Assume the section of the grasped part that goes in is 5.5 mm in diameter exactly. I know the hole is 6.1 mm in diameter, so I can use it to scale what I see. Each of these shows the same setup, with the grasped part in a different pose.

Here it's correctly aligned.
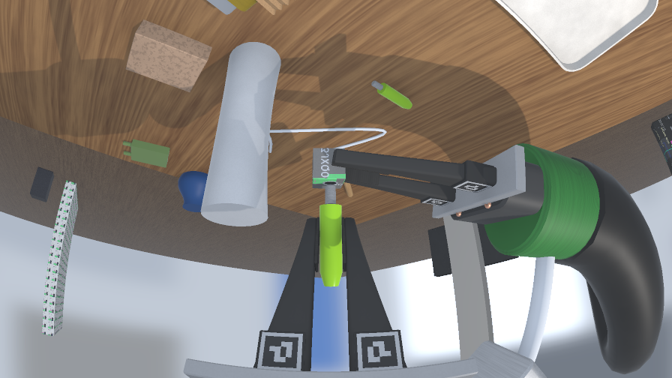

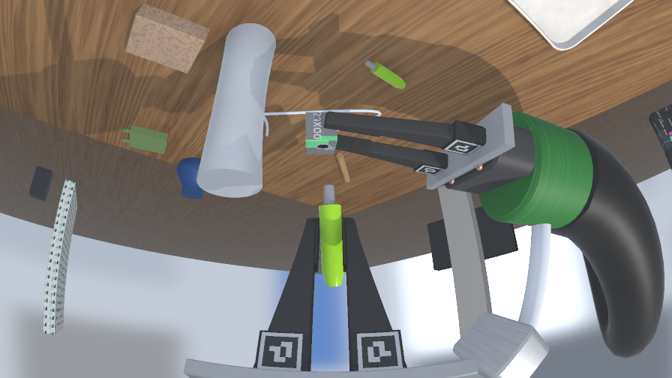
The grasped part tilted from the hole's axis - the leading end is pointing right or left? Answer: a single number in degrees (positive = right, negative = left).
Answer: -2
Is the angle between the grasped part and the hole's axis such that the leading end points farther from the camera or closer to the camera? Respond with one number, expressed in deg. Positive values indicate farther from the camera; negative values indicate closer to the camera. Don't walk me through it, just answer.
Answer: -1
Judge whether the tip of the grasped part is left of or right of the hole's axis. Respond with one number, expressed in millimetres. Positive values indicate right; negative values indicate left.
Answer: 2.7
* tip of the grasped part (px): [328, 184]
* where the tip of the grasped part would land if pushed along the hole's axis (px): [327, 146]

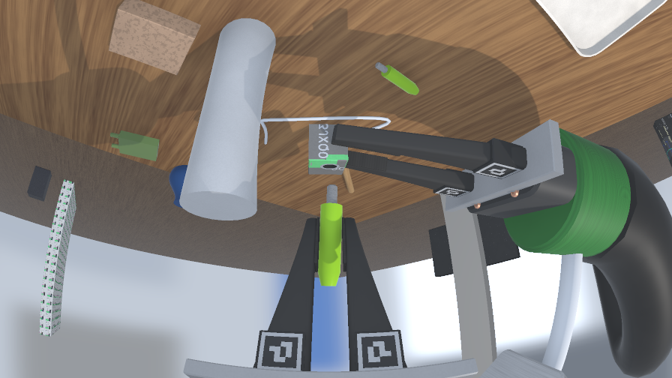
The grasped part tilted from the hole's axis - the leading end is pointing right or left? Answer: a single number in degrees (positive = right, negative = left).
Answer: 3
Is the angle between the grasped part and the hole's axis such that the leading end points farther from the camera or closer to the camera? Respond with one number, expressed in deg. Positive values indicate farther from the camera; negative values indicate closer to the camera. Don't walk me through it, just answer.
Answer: 5
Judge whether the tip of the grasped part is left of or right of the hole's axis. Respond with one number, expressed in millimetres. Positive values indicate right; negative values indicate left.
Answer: 1.2
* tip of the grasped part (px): [332, 185]
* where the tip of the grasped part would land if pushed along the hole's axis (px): [332, 181]

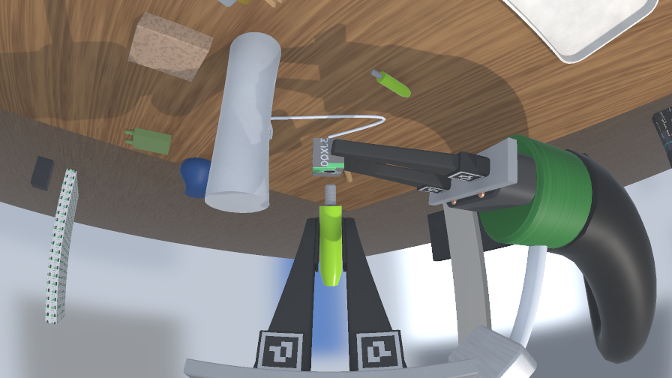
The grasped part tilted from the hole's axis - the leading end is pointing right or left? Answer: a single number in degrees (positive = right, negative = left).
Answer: 0
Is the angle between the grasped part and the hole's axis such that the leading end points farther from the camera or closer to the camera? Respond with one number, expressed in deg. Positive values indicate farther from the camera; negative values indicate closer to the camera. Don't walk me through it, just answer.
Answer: -6
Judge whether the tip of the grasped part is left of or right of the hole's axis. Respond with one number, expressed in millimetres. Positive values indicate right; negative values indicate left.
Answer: 0.5
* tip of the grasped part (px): [330, 184]
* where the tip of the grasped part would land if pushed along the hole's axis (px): [330, 168]

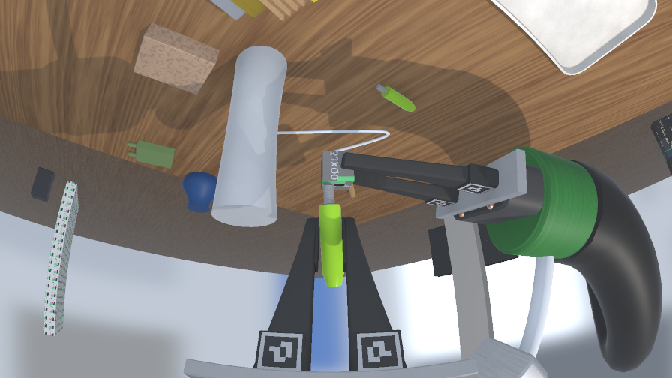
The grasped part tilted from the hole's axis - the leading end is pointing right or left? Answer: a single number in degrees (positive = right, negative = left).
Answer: -3
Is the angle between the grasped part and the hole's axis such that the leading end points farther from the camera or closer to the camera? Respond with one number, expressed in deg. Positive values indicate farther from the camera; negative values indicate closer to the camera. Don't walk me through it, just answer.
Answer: -2
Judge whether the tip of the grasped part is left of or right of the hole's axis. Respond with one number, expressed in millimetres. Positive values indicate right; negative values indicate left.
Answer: -5.7
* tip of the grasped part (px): [328, 184]
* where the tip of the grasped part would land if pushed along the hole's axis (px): [328, 182]

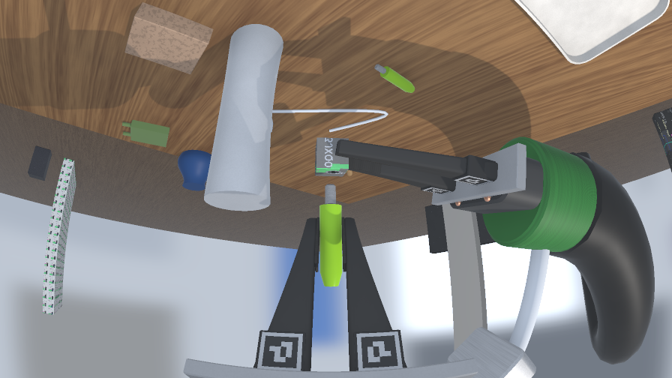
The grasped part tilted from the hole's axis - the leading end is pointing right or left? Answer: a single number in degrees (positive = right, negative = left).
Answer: -1
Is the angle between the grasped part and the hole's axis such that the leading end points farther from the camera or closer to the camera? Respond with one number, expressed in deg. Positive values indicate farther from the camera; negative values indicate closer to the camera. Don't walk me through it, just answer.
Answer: 5
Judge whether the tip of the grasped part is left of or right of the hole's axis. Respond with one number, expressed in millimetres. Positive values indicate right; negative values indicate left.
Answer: -1.5
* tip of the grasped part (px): [330, 184]
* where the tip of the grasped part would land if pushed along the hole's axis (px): [330, 171]
